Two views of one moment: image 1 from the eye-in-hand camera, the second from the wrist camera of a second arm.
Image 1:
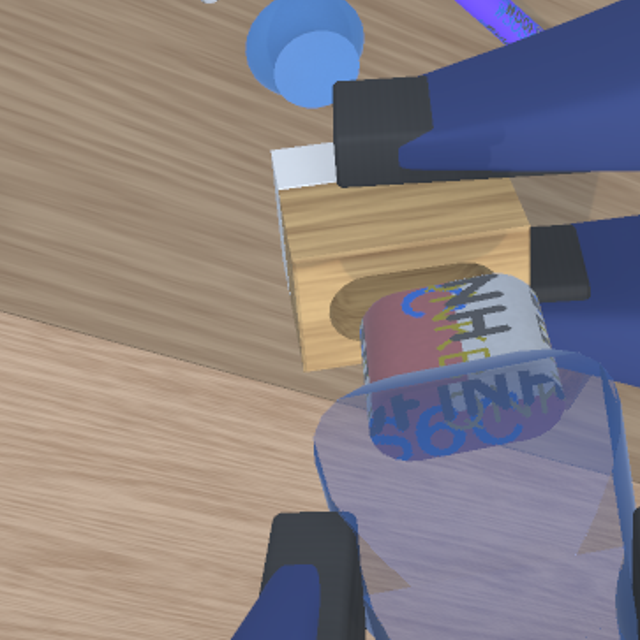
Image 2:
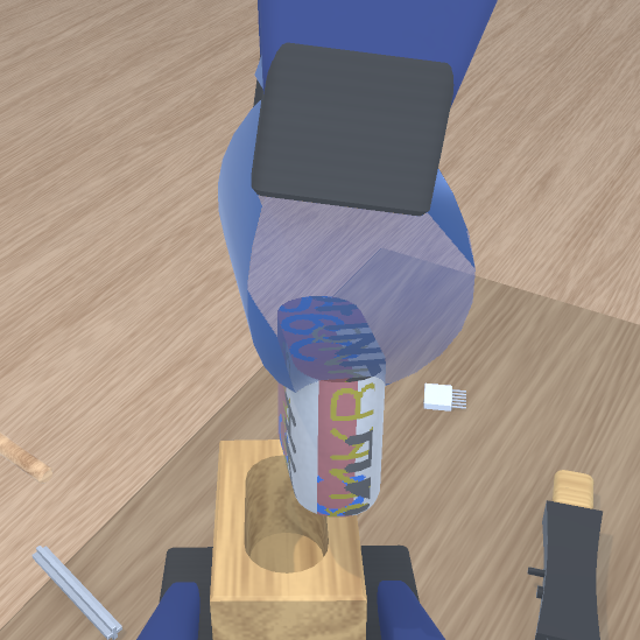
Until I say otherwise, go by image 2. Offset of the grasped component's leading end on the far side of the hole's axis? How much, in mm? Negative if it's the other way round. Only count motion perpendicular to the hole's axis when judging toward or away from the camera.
-2.1

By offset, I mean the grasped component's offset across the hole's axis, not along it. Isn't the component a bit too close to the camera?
Yes

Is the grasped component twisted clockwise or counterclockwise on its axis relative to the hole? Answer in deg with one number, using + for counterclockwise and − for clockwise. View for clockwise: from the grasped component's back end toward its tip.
8

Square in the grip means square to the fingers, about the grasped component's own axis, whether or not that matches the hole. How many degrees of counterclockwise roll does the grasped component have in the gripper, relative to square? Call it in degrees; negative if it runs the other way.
7

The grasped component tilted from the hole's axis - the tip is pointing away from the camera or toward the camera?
toward

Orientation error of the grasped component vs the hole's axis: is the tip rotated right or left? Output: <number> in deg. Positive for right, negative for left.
-1

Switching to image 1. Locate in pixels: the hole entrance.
(415, 302)

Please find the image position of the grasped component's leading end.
(448, 314)

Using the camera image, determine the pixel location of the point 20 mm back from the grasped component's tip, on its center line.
(471, 440)

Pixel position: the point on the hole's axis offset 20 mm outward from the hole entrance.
(450, 419)

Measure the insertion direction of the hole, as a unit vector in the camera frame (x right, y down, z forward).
[-0.16, -0.52, 0.84]

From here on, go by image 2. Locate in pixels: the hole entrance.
(285, 509)

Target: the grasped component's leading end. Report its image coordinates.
(326, 464)

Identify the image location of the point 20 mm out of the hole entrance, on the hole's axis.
(281, 373)

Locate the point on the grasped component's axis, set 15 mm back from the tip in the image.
(328, 348)

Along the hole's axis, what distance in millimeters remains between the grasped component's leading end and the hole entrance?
8.8 mm

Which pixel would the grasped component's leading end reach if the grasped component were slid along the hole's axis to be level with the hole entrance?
(326, 522)

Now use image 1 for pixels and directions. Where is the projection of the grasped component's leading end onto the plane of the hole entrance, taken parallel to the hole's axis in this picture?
(432, 267)

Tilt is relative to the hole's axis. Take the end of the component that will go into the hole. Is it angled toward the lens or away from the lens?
Away from the lens

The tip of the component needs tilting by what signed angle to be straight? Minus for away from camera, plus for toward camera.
+2°
